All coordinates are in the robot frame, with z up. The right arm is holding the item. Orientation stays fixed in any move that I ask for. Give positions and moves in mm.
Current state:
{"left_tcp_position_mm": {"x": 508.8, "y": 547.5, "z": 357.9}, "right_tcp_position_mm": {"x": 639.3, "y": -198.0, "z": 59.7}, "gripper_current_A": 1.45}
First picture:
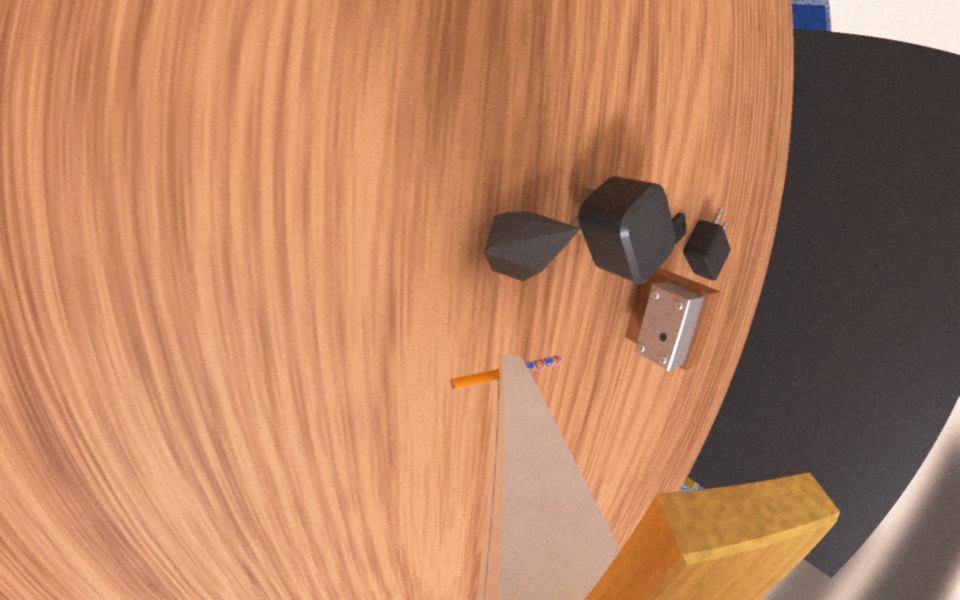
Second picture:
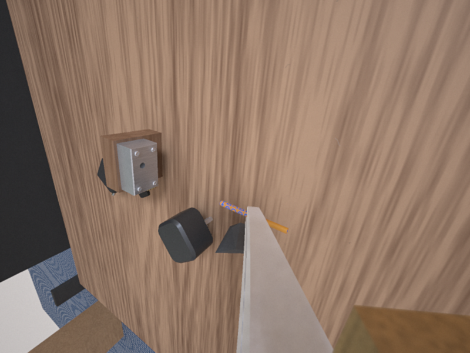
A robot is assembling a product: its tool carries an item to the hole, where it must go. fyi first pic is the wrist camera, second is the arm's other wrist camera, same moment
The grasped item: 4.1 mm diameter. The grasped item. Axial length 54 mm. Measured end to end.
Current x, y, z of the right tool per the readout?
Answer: {"x": 639.3, "y": -198.0, "z": 59.7}
